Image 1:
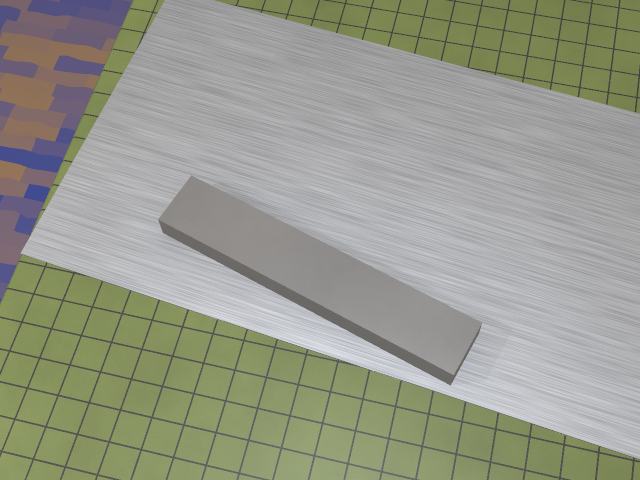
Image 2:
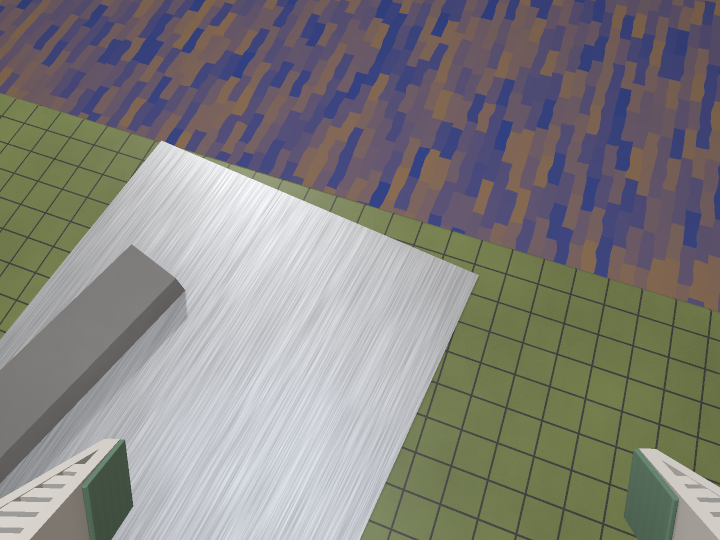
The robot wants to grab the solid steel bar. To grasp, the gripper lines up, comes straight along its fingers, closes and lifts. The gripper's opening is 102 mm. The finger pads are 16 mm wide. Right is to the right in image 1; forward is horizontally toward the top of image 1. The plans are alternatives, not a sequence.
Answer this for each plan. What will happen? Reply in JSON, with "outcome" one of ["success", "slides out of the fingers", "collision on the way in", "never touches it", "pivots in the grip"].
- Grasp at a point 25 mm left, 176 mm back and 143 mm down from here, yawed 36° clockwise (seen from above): {"outcome": "success"}
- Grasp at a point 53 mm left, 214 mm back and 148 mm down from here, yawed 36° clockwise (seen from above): {"outcome": "collision on the way in"}
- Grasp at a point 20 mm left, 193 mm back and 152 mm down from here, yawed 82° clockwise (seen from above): {"outcome": "collision on the way in"}
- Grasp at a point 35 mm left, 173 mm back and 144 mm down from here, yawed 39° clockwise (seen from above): {"outcome": "success"}
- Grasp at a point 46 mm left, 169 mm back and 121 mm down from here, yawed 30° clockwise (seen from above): {"outcome": "never touches it"}
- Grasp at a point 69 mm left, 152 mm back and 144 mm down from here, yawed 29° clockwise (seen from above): {"outcome": "pivots in the grip"}
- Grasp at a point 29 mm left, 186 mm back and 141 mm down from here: {"outcome": "slides out of the fingers"}
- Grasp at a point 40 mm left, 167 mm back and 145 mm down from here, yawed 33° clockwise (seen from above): {"outcome": "success"}
